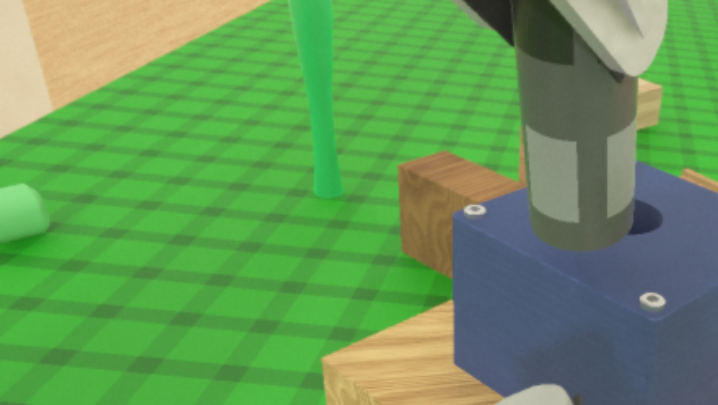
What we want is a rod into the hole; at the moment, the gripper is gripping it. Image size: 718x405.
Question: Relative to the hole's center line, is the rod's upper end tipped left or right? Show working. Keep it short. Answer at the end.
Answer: Tip at (581, 217)
30 mm back along its center line: (579, 116)
If it were straight, that would be at (591, 104)
The difference has a component of 10.6 px left
At about 4.22 px/mm, that's 10.6 / 4.22 = 2.5 mm
Its upper end leans asin(2.5 / 30) = 5° that way, so its tip points right
=> left
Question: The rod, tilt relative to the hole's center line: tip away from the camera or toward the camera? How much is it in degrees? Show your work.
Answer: If it were straight, the rod would be seen about 64° from end-on
It's seen about 51° from end-on
Its upper end leans 64 - 51 = 13° toward the camera, so its tip points away from the camera
=> away, 13°
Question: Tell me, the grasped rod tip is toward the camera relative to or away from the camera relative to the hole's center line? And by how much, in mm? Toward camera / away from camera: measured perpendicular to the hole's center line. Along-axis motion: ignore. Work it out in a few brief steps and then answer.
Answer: Tip at (581, 217), hole at (619, 214)
Gap along the axis ≈ 15.3 mm
Pushed straight in, it lands at (577, 268)
Its miss has a component of 57.8 px toward the camera
Scale that way ≈ 1.57 px/mm
Offset = 57.8 / 1.57 = 36.8 mm
=> toward, 36.8 mm
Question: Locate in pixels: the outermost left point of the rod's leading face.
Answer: (530, 215)
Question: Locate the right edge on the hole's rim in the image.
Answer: (663, 219)
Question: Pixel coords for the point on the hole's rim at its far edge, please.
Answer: (620, 196)
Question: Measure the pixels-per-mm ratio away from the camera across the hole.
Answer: 1.4
